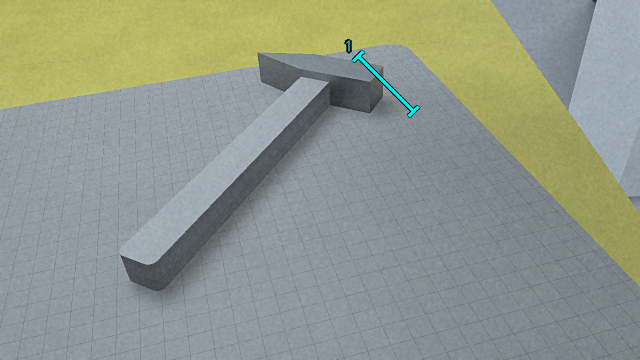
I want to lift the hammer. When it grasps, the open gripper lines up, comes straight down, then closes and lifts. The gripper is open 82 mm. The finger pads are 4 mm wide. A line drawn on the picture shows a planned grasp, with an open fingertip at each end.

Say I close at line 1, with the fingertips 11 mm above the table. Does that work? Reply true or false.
false
